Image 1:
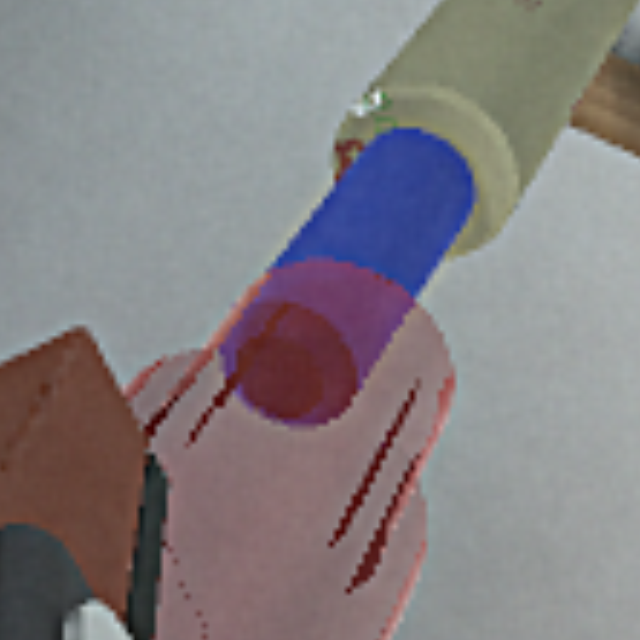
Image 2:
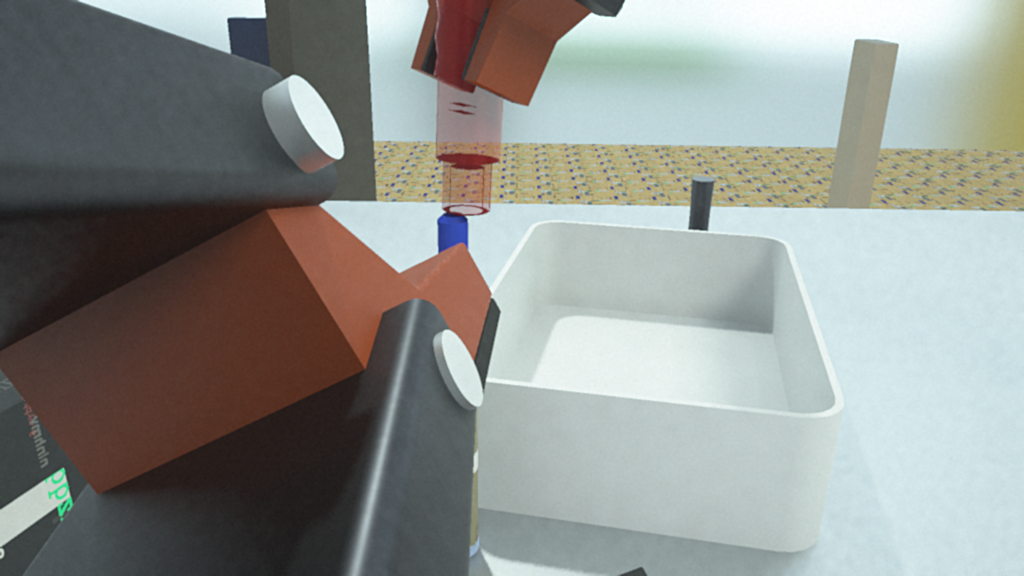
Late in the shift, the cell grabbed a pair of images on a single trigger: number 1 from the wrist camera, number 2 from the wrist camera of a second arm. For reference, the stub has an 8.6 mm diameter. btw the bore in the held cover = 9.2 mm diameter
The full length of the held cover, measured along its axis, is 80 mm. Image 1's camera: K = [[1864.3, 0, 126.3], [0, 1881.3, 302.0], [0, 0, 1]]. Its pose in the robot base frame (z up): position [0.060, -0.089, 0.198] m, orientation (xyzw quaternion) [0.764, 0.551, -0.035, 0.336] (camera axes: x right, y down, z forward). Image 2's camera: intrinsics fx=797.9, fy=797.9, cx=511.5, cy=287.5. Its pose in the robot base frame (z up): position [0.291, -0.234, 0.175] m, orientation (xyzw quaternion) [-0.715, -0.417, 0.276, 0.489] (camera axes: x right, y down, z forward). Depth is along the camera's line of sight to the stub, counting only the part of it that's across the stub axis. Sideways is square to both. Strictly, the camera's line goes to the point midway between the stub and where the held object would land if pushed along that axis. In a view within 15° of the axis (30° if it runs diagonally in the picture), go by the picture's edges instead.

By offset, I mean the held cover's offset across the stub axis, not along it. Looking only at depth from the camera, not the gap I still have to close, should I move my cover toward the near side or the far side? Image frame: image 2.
Toward the near side.

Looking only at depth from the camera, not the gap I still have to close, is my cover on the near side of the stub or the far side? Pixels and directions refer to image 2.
It's on the far side.

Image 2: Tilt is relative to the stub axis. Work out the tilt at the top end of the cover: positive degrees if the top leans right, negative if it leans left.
+3°

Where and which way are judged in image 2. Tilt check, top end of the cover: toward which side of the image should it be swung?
Left

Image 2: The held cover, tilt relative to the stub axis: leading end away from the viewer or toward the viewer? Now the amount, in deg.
toward, 2 degrees

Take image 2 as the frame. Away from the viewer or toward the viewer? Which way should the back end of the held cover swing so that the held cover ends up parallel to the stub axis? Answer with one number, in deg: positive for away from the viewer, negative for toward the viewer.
-2
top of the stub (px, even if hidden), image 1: (278, 377)
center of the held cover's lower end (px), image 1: (337, 366)
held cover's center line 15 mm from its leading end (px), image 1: (250, 511)
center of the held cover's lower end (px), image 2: (465, 210)
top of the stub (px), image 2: (452, 214)
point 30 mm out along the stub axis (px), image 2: (450, 103)
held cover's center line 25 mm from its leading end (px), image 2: (469, 118)
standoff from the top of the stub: 0.6 mm
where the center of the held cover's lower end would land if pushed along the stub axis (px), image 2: (465, 212)
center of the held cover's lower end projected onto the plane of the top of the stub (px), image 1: (341, 361)
